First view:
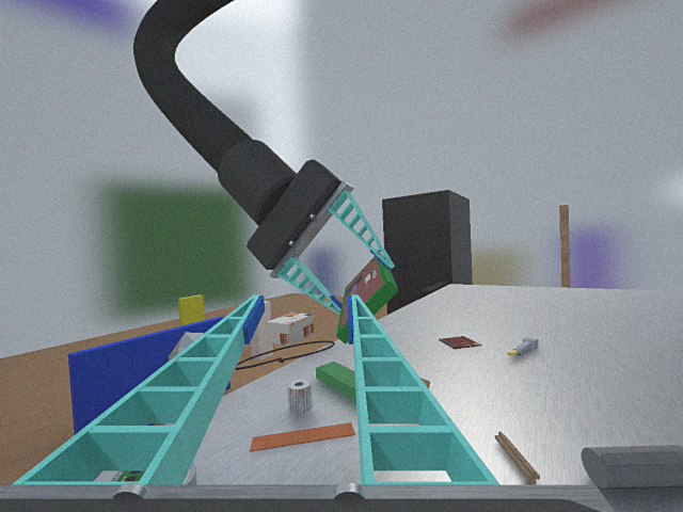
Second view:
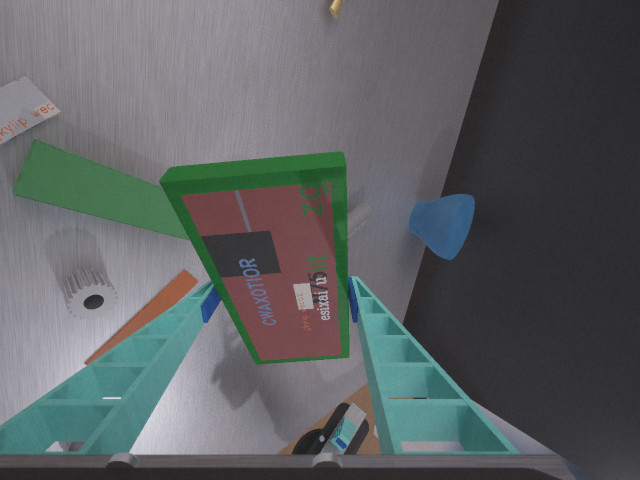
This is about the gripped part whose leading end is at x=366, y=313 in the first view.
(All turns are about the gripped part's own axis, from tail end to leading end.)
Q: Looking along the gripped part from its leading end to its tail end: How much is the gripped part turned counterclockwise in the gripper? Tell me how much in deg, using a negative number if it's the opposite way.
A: -2
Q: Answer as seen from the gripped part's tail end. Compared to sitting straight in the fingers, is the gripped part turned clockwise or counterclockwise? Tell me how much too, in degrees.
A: counterclockwise, 2°
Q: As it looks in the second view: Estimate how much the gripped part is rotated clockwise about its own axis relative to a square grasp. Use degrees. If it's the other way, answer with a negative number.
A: -2
